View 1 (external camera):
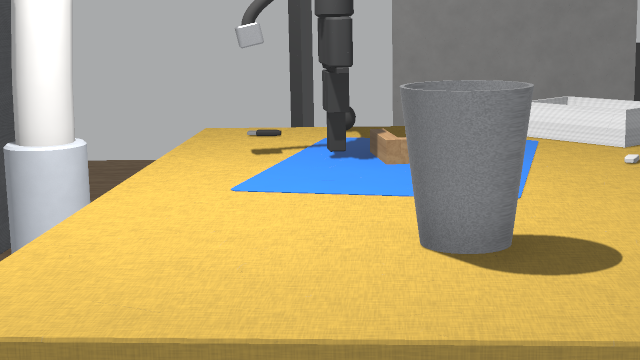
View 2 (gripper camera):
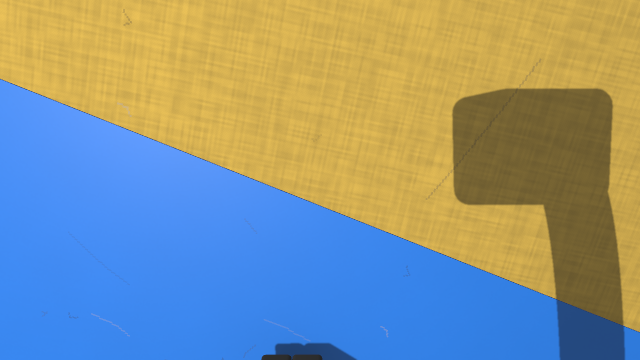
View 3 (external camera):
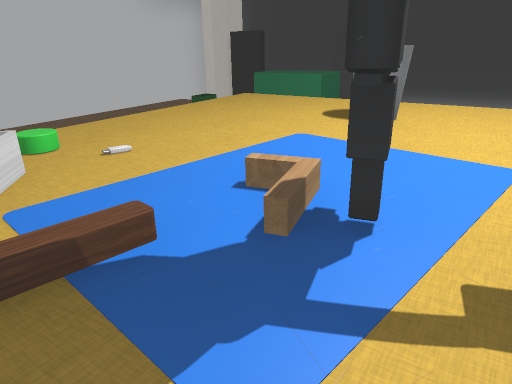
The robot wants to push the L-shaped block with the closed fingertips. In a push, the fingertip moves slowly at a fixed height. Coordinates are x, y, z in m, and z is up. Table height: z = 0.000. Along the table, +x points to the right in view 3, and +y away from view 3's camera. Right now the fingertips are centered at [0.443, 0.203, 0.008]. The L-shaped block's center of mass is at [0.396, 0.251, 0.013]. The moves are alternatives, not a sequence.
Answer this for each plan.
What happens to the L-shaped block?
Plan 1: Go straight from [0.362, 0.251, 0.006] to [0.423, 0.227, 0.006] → It slides, and turns counterclockwise by about 20° (seen from above).
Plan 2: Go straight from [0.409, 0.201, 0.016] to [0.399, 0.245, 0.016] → It slides, and turns clockwise by about 10° (seen from above).
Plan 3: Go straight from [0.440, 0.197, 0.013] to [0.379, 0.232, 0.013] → It slides, and turns clockwise by about 30° (seen from above).
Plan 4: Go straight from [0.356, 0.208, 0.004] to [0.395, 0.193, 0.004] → It slides, and turns counterclockwise by about 20° (seen from above).
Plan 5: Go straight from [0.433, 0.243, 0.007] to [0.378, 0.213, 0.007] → It slides, and turns clockwise by about 25° (seen from above).
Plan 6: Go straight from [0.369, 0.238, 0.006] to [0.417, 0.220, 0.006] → It slides, and turns counterclockwise by about 30° (seen from above).
